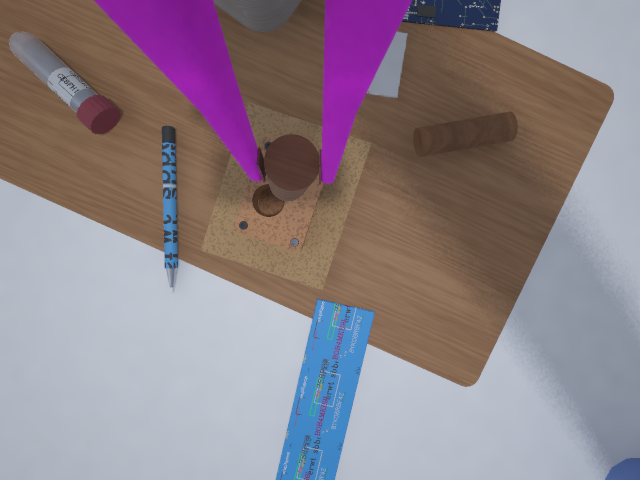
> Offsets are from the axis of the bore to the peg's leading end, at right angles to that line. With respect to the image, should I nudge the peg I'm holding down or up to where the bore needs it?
down
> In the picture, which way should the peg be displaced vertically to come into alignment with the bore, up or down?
Down
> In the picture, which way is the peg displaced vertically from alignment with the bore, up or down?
Up
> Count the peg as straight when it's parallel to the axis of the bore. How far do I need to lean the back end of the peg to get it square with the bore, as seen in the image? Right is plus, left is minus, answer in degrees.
-6.4°
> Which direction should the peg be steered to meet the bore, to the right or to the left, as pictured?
It should be steered to the left.
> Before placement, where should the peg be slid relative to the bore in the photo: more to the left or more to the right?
It should be slid more to the left.
